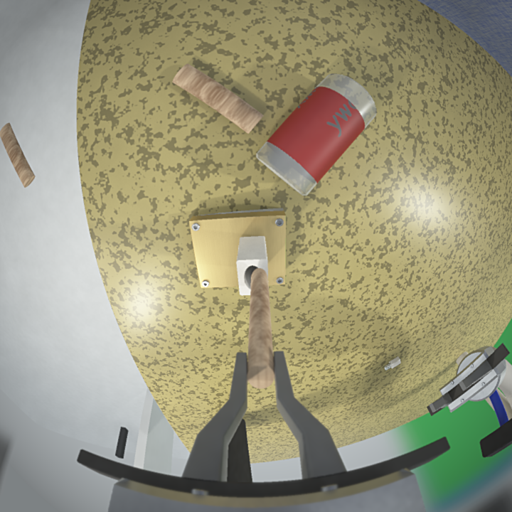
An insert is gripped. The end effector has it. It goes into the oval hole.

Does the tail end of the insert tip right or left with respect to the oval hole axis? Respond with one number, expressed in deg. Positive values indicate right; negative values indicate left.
-1

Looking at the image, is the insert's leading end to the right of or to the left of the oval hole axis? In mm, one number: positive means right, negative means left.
+5

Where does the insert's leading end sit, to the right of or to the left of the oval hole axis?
Right

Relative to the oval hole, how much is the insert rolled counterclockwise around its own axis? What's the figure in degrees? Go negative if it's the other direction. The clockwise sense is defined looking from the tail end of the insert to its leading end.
-1

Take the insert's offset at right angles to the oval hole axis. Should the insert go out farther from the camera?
Yes

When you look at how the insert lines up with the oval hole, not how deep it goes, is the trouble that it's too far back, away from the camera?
No

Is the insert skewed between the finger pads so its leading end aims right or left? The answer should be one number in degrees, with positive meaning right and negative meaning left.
+1
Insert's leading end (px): (259, 280)
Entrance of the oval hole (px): (253, 278)
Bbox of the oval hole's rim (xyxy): [244, 265, 261, 289]
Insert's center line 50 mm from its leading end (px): (260, 333)
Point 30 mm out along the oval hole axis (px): (253, 304)
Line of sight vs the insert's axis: 33 degrees
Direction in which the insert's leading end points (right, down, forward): [0.01, -0.46, 0.89]
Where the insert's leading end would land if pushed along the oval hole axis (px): (259, 275)
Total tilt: 1 degree
